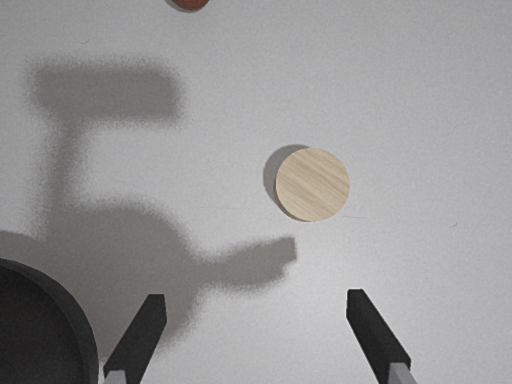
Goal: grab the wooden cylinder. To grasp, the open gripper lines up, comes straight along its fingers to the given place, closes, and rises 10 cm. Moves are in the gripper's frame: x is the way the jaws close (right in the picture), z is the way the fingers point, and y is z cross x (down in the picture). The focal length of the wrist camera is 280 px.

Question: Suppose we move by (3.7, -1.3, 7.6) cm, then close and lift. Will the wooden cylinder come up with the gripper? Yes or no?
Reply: No

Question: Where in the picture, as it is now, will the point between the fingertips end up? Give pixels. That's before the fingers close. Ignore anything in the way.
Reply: (306, 222)
